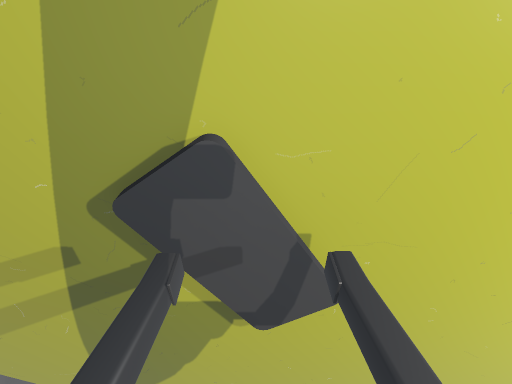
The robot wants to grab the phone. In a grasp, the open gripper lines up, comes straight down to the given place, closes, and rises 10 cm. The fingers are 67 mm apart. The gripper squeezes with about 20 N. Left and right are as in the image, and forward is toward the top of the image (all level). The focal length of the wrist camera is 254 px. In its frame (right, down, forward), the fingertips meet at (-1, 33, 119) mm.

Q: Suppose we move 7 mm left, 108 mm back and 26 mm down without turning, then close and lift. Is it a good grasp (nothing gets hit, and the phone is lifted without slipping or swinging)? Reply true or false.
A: false
